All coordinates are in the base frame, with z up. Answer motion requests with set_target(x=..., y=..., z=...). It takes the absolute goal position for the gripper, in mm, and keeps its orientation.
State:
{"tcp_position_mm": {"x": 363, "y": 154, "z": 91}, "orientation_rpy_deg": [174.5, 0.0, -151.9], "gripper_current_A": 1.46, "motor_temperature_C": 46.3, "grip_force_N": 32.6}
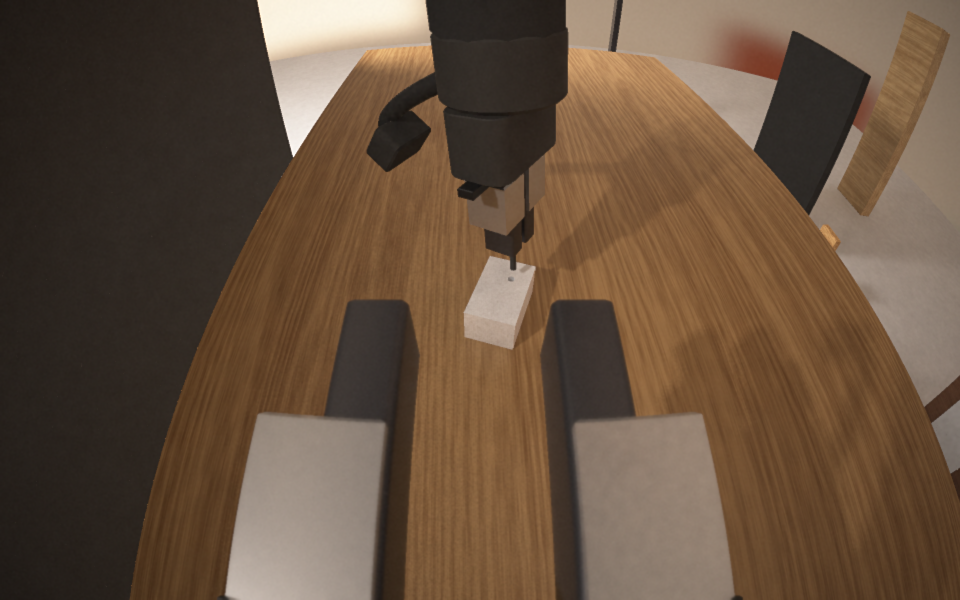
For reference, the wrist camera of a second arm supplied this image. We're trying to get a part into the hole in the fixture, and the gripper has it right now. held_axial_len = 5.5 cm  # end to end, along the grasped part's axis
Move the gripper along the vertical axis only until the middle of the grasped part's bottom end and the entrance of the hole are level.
set_target(x=363, y=154, z=82)
